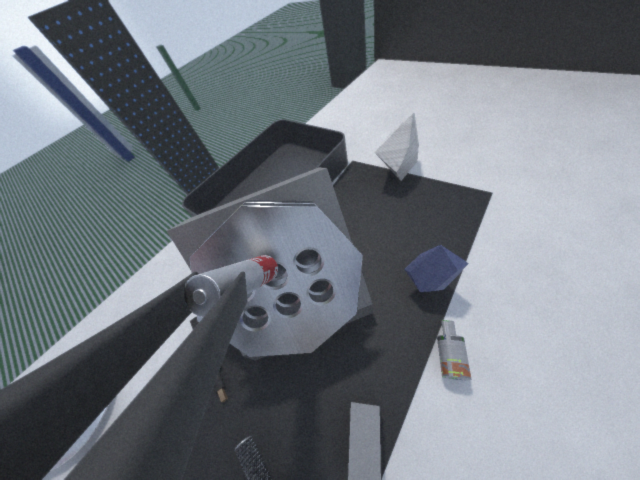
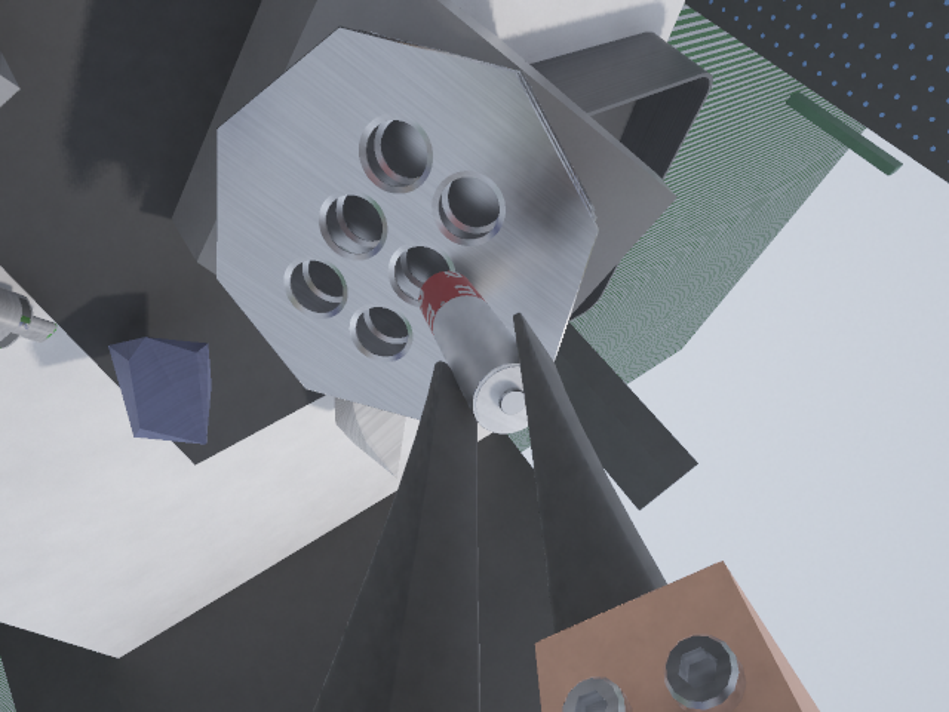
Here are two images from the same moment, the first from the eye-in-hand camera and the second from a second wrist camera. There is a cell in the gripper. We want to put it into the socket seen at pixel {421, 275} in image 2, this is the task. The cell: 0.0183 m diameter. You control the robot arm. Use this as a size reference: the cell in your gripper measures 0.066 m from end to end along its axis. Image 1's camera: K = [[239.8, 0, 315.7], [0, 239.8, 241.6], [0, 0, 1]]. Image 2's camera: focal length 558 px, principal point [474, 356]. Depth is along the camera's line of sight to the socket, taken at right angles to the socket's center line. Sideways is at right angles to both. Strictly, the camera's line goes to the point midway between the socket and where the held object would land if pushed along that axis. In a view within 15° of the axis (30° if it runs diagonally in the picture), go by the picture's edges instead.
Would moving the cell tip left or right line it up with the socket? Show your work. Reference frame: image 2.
Tip at [446, 298], socket at [421, 275]
Gap along the axis ≈ 6.9 mm
Pushed straight in, it lands at [450, 290]
Its miss has a component of 32.1 px right
Scale that way ≈ 3.05 px/mm
Offset = 32.1 / 3.05 = 10.5 mm
Answer: left

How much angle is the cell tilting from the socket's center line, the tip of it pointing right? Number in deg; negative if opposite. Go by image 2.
-20

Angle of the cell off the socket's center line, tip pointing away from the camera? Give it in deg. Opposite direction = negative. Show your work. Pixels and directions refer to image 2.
Tip at [446, 298]
50 mm back along its center line: [492, 368]
If it were straight, that would be at [407, 372]
The difference has a component of 38.2 px closer to the camera
At about 3.57 px/mm, that's 38.2 / 3.57 = 10.7 mm
Its tail end leans asin(10.7 / 50) = 12° that way, so its tip points farther from the camera
Answer: +12

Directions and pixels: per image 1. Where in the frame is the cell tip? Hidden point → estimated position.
[265, 268]

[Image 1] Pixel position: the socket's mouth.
[274, 275]

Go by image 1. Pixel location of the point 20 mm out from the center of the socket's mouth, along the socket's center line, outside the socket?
[273, 289]

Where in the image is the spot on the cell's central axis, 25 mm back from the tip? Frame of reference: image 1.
[247, 276]

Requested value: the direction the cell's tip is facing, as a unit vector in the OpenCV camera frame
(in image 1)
[0.21, -0.07, 0.97]

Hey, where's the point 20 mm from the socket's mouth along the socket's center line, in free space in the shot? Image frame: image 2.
[406, 297]

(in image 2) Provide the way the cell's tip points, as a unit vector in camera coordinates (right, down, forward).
[-0.27, -0.43, 0.86]

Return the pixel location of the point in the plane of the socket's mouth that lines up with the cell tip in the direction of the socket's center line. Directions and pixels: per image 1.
[266, 264]
